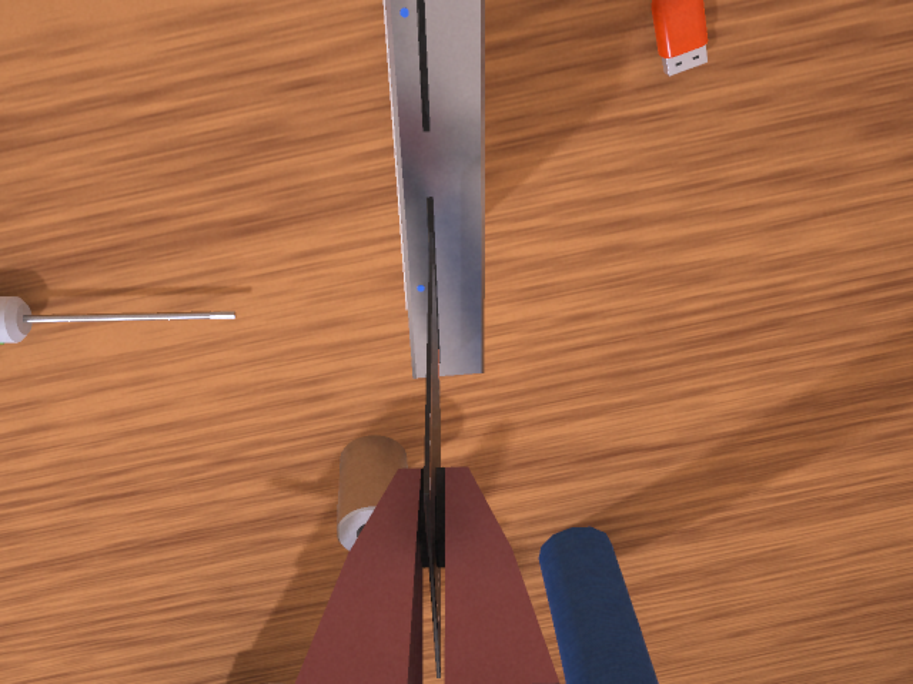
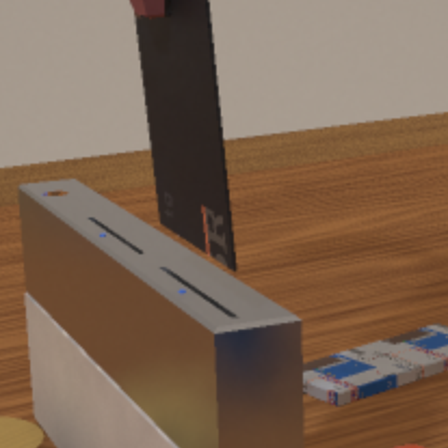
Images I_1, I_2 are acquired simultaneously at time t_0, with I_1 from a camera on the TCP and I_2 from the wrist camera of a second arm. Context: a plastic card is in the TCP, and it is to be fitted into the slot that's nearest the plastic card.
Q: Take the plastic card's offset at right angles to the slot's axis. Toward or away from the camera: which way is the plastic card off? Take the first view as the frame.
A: Away from the camera
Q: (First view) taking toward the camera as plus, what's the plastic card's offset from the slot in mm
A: -3.1 mm
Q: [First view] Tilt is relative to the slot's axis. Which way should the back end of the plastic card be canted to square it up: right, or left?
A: It should be canted right.
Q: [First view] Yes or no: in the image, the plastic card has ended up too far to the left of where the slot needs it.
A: Yes
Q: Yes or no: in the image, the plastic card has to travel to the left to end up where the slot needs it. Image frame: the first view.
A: No
